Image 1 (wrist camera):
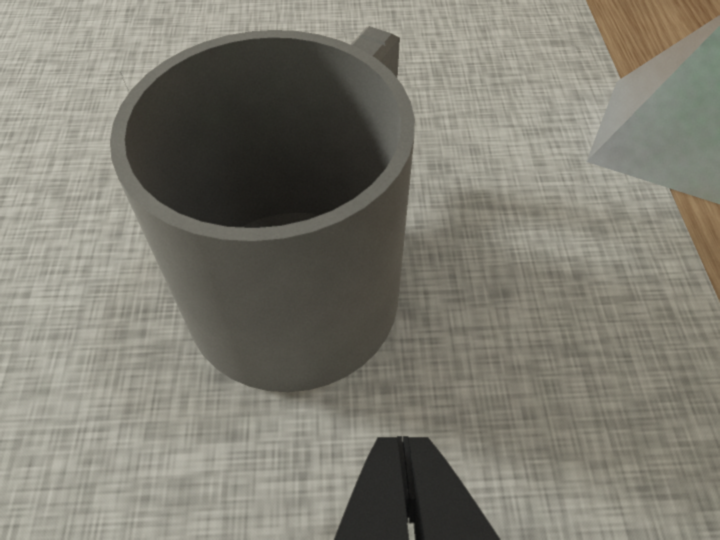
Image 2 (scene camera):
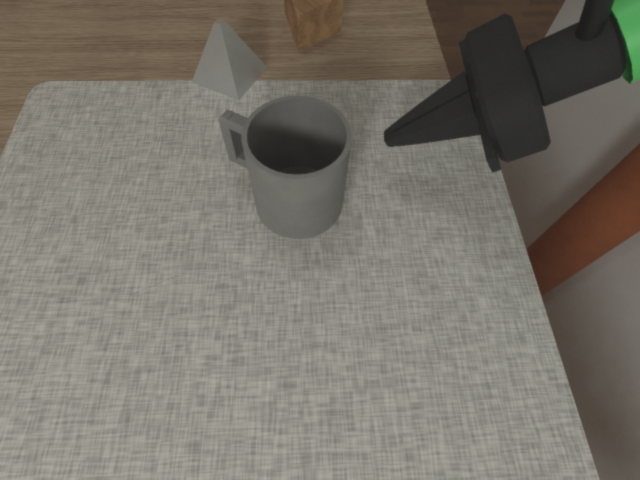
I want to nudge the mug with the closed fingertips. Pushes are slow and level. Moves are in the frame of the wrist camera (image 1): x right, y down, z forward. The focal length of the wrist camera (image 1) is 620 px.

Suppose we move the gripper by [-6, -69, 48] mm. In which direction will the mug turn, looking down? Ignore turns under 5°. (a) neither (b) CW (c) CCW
c

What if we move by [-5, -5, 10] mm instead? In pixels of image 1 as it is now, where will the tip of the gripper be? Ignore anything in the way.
[381, 415]

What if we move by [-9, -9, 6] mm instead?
[362, 405]

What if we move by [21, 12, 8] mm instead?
[483, 484]

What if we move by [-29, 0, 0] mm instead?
[280, 447]
